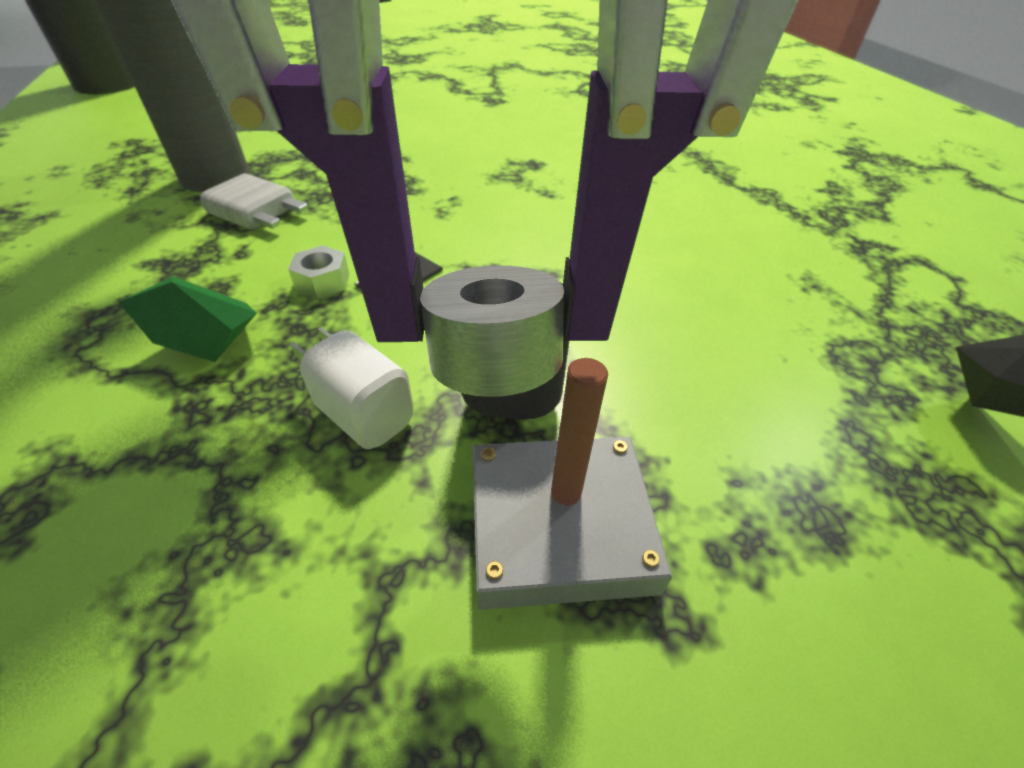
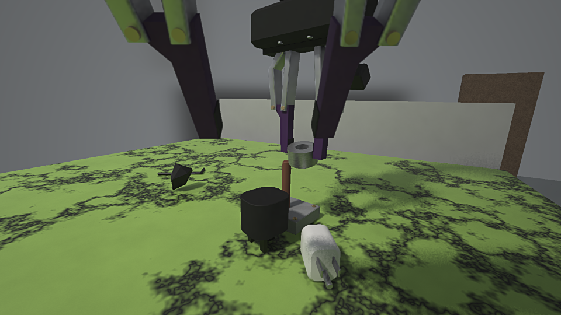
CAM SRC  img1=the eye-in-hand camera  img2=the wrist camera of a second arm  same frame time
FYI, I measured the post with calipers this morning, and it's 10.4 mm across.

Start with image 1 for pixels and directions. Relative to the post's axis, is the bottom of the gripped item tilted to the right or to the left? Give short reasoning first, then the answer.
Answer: Bottom at (496, 359)
10 mm back along its center line: (494, 322)
If it were straight, that would be at (496, 328)
The difference has a component of 3.4 px to the left
At about 4.28 px/mm, that's 3.4 / 4.28 = 0.8 mm
Its top leans asin(0.8 / 10) = 5° that way, so its bottom points to the right
Final answer: Right

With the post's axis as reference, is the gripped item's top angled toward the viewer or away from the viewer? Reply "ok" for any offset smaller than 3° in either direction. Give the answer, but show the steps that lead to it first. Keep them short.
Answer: Bottom at (496, 359)
10 mm back along its center line: (494, 322)
If it were straight, that would be at (496, 328)
The difference has a component of 6.4 px away from the viewer
At about 2.83 px/mm, that's 6.4 / 2.83 = 2.3 mm
Its top leans asin(2.3 / 10) = 13° that way, so its bottom points toward the viewer
Final answer: Away

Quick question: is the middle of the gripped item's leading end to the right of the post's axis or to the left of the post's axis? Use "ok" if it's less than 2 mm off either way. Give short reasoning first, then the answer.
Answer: Bottom at (496, 359), post at (588, 370)
Gap along the axis ≈ 3.9 mm
Pushed straight on, it lands at (496, 370)
Its miss has a component of 91.2 px to the left
Scale that way ≈ 3.97 px/mm
Offset = 91.2 / 3.97 = 23.0 mm
Final answer: Left
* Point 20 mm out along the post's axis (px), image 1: (599, 307)
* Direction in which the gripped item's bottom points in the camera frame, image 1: [0.03, 0.84, 0.54]
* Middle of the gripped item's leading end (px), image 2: (303, 161)
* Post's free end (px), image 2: (286, 161)
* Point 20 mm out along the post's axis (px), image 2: (287, 144)
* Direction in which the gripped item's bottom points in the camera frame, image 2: [0.10, 0.90, 0.42]
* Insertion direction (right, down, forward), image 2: [-0.02, 0.97, 0.23]
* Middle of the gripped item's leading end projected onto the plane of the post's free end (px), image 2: (302, 165)

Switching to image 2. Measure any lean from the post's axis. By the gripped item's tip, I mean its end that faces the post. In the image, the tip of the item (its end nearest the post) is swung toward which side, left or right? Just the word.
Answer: right
